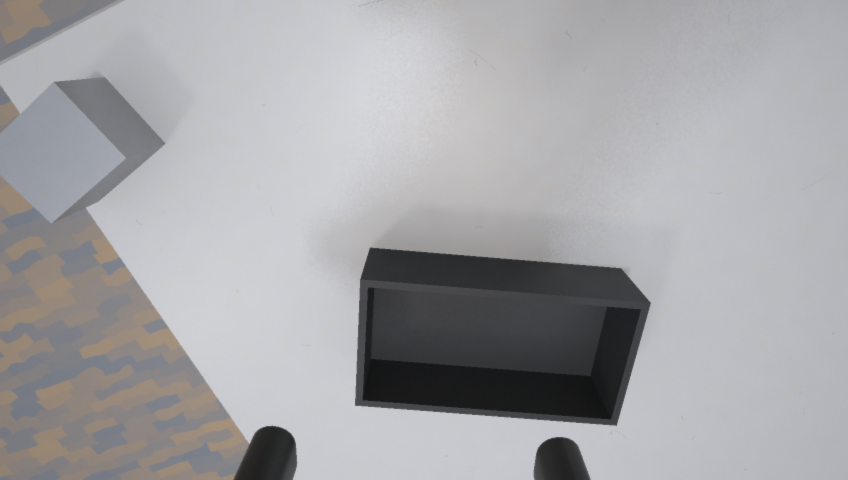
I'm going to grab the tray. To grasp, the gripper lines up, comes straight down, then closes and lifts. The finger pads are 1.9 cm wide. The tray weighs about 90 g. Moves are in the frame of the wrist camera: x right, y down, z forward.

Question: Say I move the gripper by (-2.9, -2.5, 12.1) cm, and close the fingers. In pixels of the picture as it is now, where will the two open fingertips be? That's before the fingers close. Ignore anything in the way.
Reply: (300, 307) and (429, 312)

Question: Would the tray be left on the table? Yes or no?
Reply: No

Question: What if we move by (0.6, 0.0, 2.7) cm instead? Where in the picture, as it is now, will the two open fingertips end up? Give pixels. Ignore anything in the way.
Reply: (336, 417) and (535, 425)

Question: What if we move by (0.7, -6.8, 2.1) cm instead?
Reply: (334, 216) and (540, 224)

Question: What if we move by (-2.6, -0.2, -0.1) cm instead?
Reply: (206, 446) and (444, 455)

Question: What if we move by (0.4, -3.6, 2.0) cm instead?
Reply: (324, 316) and (532, 324)

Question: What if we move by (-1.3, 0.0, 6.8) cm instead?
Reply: (307, 383) and (467, 389)

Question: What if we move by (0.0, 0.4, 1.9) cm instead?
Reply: (312, 439) and (521, 447)

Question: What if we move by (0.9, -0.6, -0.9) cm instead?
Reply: (323, 442) and (575, 451)

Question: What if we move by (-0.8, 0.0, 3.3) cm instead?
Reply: (299, 411) and (492, 419)
